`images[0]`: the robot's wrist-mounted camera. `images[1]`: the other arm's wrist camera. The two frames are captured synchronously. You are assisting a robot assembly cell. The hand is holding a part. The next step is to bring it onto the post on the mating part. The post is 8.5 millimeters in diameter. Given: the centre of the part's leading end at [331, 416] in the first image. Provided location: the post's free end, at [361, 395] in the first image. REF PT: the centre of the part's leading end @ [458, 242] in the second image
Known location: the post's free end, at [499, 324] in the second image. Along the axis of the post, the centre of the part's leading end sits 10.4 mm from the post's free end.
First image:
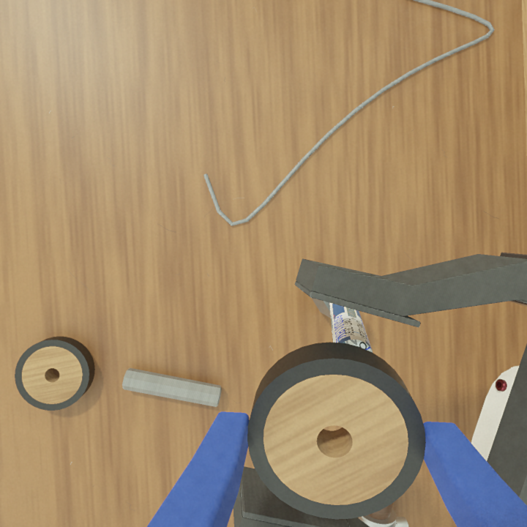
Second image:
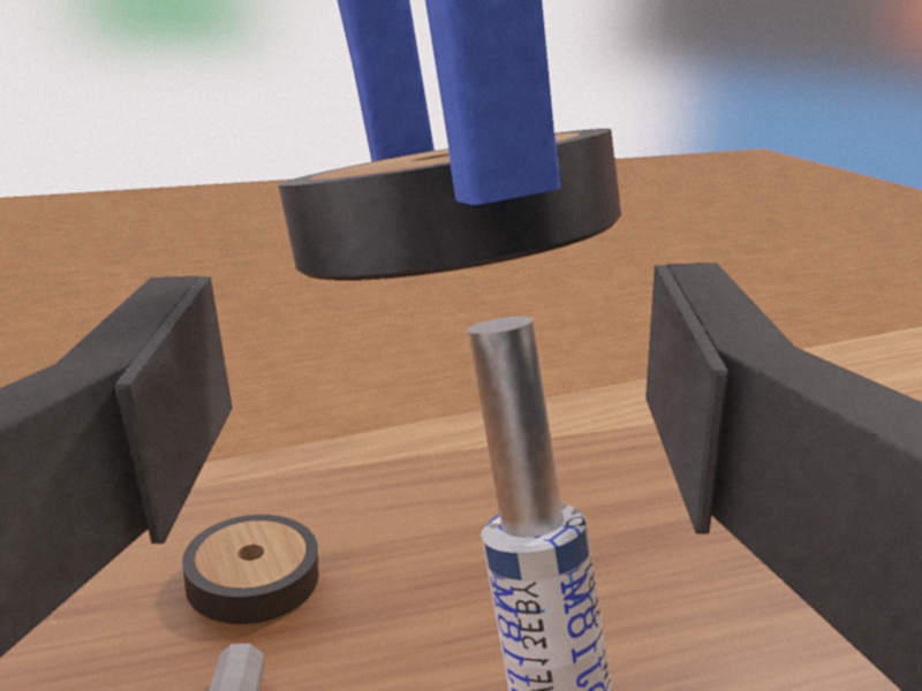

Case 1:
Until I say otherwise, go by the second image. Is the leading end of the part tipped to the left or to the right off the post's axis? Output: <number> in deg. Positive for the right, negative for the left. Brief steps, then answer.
Leading end at [458, 242]
10 mm back along its center line: [445, 168]
If it were straight, that would be at [445, 168]
The difference has a component of 0.8 px to the right
At about 7.55 px/mm, that's 0.8 / 7.55 = 0.1 mm
Its rear end leans asin(0.1 / 10) = 1° that way, so its leading end points to the left
So: -1

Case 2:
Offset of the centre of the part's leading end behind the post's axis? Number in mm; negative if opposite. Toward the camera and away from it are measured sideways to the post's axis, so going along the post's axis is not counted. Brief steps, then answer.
The second image: leading end at [458, 242], post at [499, 324]
The first image: leading end at [331, 416], post at [361, 395]
Let g be the gap along the axis, d the offset away from the second image's camera, and s the offset to the right in the second image
s ≈ -3.6 mm
In the second image it looks 11.9 mm out along the axis: 0.98 g + 0.2 d = 11.9
In the first image it looks -9.3 mm across the axis (right is positive): -0.89 d + 0.46 s = -9.3
Solving: g = 10.4 mm, d = 8.6 mm
So: 8.6

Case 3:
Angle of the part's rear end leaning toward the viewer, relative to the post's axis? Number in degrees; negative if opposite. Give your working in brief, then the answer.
If it were straight, the part would be seen about 84° from end-on
It's seen about 82° from end-on
Its rear end leans 84 - 82 = 2° toward the viewer, so its leading end points away from the viewer
So: 2

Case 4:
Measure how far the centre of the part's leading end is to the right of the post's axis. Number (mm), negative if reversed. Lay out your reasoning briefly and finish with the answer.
Leading end at [458, 242], post at [499, 324]
Gap along the axis ≈ 10.4 mm
Pushed straight on, it lands at [471, 316]
Its miss has a component of 27.2 px to the left
Scale that way ≈ 7.54 px/mm
Offset = 27.2 / 7.54 = 3.6 mm
So: -3.6

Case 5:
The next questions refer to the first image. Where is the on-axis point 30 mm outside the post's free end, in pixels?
[375, 460]

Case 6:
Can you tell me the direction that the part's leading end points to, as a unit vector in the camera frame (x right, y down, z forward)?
[0.10, -0.17, 0.98]

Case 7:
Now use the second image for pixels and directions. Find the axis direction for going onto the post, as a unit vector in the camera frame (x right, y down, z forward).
[0.17, 0.96, 0.21]

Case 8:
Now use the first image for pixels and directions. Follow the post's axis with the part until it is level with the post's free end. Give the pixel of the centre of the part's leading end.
[330, 397]
